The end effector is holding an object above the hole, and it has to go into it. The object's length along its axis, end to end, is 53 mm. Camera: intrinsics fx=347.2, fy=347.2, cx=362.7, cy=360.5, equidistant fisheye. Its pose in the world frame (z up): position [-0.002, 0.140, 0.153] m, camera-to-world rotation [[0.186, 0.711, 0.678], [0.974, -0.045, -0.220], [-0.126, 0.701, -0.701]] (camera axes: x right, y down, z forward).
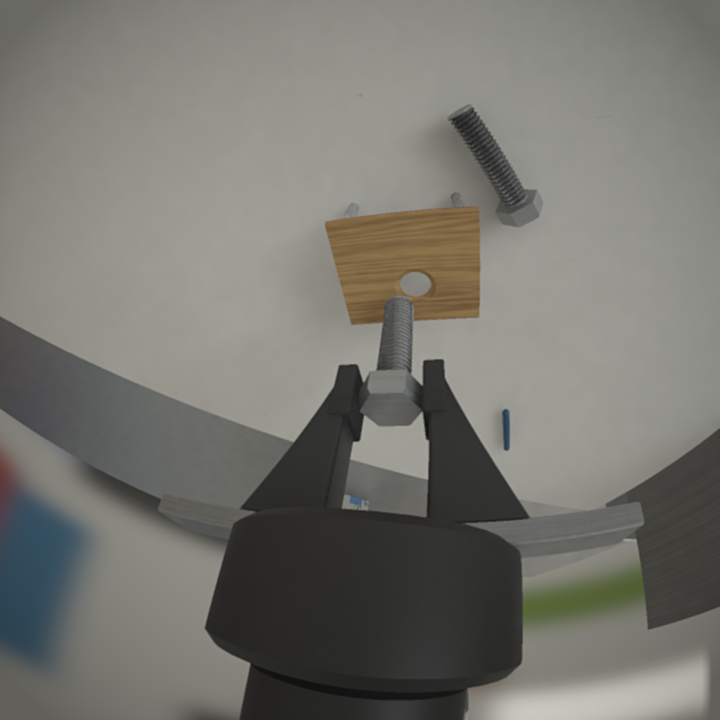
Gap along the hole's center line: 6 mm
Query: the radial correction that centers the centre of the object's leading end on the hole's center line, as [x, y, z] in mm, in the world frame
[-5.0, 7.0, 0.0]
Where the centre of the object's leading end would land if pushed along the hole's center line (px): (400, 298)
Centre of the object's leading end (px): (399, 306)
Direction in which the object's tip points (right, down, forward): [0.13, -0.70, 0.70]
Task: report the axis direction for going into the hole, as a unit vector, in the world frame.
[0.00, 0.00, -1.00]
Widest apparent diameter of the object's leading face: 28 px
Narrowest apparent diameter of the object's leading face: 23 px
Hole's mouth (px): (415, 287)
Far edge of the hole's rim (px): (414, 299)
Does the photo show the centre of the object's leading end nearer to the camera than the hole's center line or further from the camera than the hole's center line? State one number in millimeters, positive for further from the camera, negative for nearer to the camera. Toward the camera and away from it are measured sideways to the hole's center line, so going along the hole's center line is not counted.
+6
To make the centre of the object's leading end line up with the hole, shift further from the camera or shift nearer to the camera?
Nearer
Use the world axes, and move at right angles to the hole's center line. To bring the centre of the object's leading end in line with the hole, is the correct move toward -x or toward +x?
-x
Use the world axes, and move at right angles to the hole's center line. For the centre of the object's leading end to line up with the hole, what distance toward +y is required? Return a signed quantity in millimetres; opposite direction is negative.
+7
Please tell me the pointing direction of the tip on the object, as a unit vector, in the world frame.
[0.00, 0.00, -1.00]
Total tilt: 0 degrees
